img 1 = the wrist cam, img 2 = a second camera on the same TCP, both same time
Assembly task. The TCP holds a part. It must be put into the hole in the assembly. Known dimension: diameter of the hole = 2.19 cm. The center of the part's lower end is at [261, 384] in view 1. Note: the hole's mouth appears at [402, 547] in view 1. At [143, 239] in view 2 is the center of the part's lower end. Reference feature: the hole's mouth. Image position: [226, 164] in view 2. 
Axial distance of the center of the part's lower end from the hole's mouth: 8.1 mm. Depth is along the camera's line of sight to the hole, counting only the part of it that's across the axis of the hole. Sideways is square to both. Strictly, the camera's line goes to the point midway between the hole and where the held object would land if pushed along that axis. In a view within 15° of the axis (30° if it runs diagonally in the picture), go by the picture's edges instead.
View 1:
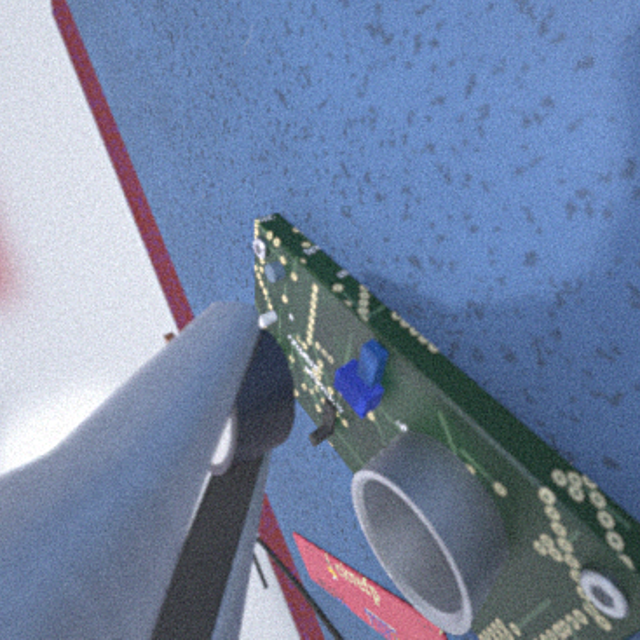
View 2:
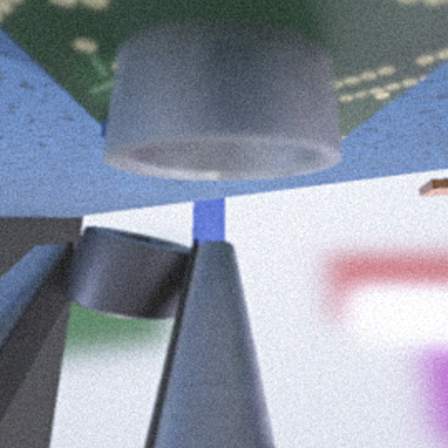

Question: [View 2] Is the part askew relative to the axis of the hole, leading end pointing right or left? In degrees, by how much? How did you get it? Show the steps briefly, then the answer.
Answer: Leading end at [143, 239]
10 mm back along its center line: [124, 298]
If it were straight, that would be at [138, 300]
The difference has a component of 14.6 px left
At about 6.01 px/mm, that's 14.6 / 6.01 = 2.4 mm
Its rear end leans asin(2.4 / 10) = 14° that way, so its leading end points right
Answer: right, 14°

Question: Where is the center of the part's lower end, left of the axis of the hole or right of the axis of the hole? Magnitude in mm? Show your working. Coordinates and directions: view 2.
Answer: Leading end at [143, 239], hole at [226, 164]
Gap along the axis ≈ 8.1 mm
Pushed straight in, it lands at [147, 194]
Its miss has a component of 72.1 px left
Scale that way ≈ 6.64 px/mm
Offset = 72.1 / 6.64 = 10.9 mm
Answer: left, 10.9 mm

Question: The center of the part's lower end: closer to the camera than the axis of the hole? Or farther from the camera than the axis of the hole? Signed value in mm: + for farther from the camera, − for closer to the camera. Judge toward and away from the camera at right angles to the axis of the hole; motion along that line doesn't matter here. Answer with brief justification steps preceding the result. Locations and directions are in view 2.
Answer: View 2: leading end at [143, 239], hole at [226, 164]
View 1: leading end at [261, 384], hole at [402, 547]
Let g be the gap along the axis, d the offset away from view 2's camera, and s the offset to the right in view 2
s ≈ -10.9 mm
In view 2 it looks 13.6 mm out along the axis: 0.98 g + 0.18 d + 0.02 s = 13.6
In view 1 it looks -33.1 mm across the axis (right is positive): -1.0 d - 0.02 s = -33.1
Solving: g = 8.0 mm, d = 33.3 mm
Answer: +33.3

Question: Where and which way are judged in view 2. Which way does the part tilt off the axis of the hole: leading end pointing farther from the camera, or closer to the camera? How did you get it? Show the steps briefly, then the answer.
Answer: If it were straight, the part would be seen about 90° from end-on
It's seen about 95° from end-on
Its rear end leans 95 - 90 = 5° farther from the camera, so its leading end points closer to the camera
Answer: closer
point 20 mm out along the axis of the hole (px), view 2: [223, 372]
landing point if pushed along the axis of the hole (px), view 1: [299, 361]
